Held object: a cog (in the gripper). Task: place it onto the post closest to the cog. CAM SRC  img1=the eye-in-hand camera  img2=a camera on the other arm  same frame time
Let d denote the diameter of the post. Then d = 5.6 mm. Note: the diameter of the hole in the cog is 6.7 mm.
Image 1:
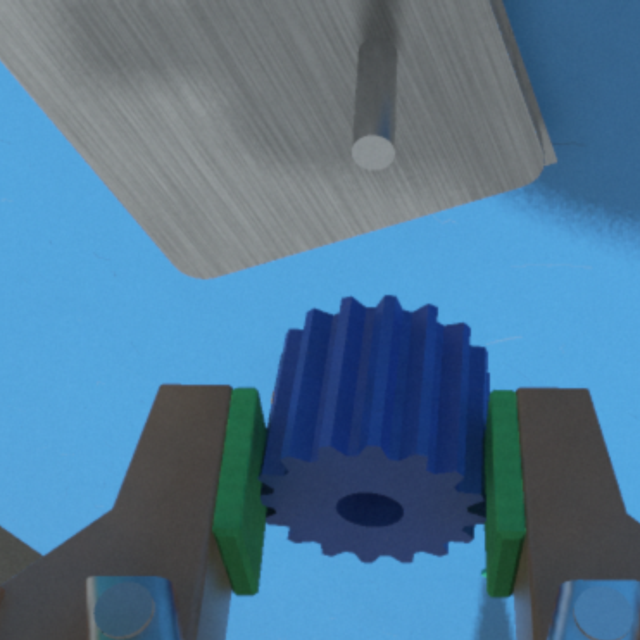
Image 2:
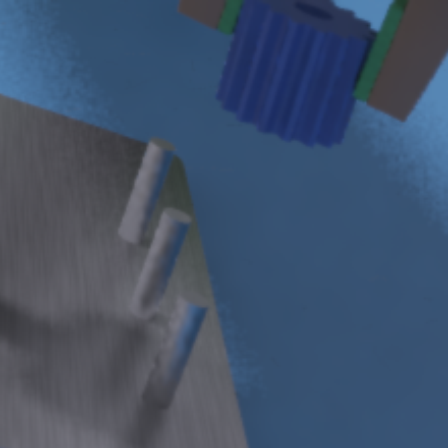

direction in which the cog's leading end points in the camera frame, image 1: [0.07, -0.81, 0.58]
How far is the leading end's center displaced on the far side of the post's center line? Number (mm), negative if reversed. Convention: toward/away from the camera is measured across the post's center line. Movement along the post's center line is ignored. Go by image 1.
-0.4
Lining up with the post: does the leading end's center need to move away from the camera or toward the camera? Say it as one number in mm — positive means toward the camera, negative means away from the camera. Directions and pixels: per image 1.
-0.4
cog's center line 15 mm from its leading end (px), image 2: (307, 28)
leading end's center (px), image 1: (385, 366)
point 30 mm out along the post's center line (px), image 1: (365, 327)
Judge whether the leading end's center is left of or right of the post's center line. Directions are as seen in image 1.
right
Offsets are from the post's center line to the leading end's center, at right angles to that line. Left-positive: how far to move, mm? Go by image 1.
2.4 mm
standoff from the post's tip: 35.8 mm
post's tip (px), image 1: (373, 153)
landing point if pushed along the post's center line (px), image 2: (207, 304)
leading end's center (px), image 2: (279, 117)
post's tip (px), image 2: (194, 298)
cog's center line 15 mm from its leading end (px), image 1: (372, 484)
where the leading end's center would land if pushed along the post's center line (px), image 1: (391, 151)
